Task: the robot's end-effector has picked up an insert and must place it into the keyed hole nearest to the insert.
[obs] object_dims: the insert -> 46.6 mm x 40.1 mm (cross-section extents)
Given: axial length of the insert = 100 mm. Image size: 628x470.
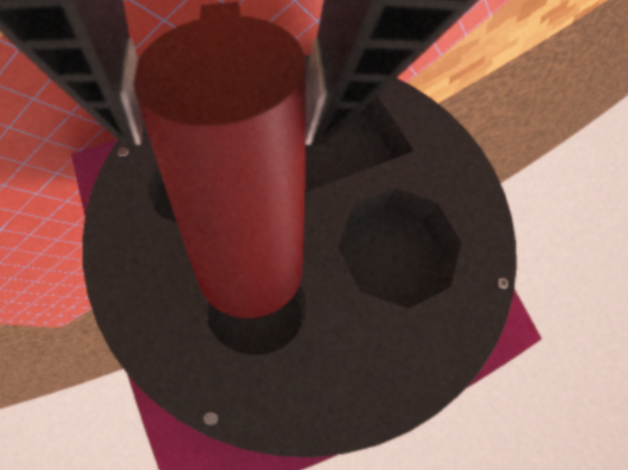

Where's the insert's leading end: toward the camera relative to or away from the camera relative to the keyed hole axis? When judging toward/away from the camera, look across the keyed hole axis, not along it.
away
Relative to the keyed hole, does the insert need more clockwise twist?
No.
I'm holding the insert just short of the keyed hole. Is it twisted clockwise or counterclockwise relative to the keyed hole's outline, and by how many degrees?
Clockwise, 20 degrees.
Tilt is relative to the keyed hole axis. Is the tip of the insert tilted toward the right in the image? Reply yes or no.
yes
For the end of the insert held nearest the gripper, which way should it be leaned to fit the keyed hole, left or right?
right
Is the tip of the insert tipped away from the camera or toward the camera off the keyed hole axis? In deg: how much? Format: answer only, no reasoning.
8 deg toward
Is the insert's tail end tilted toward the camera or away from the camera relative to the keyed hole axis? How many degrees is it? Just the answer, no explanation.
8 deg away
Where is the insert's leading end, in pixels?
[249, 269]
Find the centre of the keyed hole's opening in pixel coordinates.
[255, 305]
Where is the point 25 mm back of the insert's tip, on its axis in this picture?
[244, 236]
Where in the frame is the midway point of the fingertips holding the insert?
[223, 119]
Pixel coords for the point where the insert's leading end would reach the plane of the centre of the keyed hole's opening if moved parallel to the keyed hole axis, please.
[248, 295]
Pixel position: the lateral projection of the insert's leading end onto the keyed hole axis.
[257, 281]
